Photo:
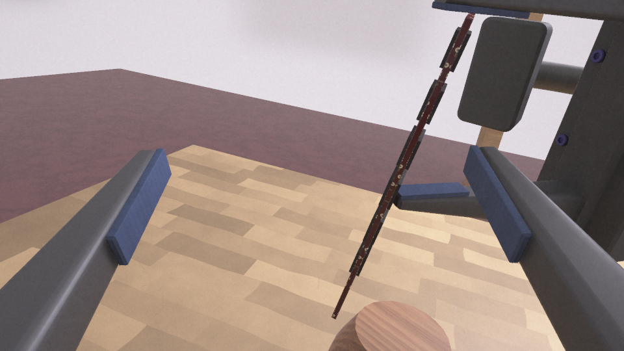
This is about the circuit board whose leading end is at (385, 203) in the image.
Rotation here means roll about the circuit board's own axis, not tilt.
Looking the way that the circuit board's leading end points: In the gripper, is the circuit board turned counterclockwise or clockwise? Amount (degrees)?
Counterclockwise, 10°

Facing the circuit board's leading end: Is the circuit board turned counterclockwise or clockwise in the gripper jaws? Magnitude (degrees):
Clockwise, 10°
